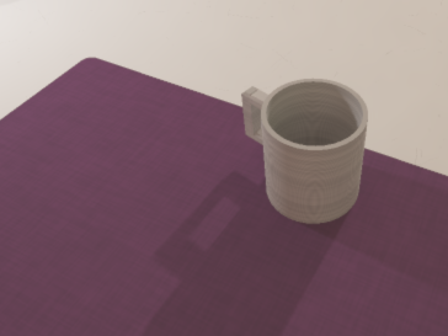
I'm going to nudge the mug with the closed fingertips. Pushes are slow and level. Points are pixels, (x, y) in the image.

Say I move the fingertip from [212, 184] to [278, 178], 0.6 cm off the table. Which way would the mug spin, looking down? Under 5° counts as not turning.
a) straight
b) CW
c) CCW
a
